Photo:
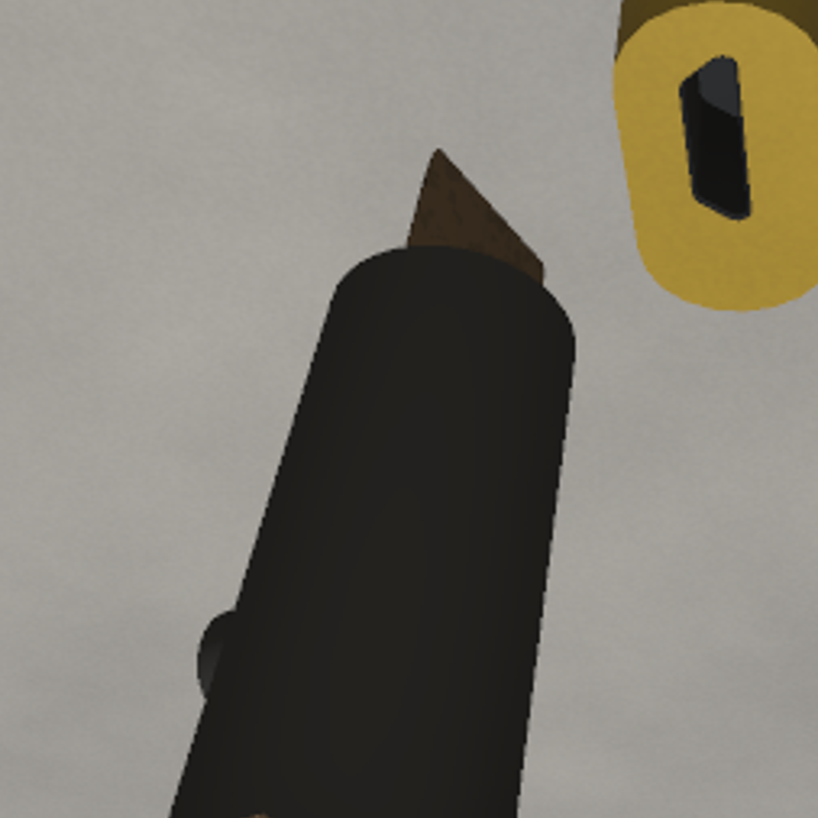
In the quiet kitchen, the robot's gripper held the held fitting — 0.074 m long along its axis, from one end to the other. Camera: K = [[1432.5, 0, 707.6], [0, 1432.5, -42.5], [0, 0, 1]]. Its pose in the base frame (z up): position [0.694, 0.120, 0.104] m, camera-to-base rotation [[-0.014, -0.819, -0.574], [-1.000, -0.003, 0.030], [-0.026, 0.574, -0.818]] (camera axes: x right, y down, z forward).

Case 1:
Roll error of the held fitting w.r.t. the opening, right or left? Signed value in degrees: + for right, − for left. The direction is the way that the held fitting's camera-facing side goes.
-25

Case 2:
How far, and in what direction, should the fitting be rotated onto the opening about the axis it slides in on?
25 degrees clockwise

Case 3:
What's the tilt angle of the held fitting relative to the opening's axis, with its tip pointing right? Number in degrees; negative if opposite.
0

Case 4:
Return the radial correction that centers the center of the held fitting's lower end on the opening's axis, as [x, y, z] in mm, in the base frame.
[6.7, -20.0, 0.0]

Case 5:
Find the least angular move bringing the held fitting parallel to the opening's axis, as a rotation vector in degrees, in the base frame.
[0, 0, 0]

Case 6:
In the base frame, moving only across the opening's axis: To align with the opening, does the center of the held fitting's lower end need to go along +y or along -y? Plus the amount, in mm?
-y, 20.0 mm

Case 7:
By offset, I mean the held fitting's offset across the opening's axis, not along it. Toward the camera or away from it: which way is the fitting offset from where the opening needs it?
Away

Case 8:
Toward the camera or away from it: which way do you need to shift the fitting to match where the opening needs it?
Toward

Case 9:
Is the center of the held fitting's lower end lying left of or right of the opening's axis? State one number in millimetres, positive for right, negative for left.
-18.8

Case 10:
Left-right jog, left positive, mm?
-18.8 mm

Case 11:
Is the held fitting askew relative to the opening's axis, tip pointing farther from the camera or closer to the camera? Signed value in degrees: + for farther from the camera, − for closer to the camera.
0
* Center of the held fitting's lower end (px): [480, 212]
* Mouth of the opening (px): [715, 142]
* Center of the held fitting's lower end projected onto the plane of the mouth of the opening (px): [483, 199]
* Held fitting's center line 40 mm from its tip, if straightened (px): [379, 676]
